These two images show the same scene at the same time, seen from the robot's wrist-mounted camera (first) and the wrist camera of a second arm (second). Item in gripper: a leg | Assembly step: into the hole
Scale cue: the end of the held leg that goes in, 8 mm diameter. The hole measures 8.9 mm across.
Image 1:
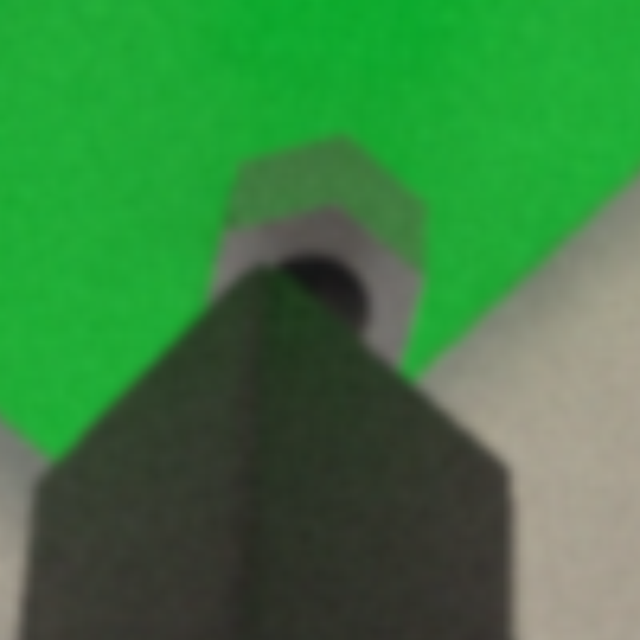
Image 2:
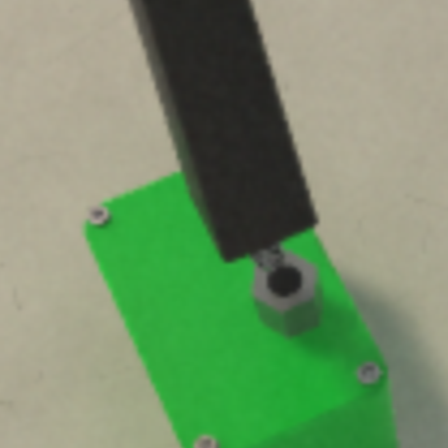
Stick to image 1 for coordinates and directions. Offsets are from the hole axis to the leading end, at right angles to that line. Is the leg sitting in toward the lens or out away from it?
in

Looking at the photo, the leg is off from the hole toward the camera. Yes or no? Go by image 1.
Yes

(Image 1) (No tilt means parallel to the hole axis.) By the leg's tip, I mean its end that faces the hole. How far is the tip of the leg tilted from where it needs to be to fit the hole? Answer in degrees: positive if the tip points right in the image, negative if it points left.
-2°

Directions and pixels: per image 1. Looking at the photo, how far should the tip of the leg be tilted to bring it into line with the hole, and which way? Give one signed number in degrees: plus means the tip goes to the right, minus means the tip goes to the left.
2°

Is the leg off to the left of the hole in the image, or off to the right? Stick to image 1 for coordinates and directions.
It's off to the left.

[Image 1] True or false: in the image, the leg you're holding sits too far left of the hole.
True

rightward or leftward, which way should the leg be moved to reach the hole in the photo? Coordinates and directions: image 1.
rightward

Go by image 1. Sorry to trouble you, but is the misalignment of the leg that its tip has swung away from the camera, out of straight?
Yes
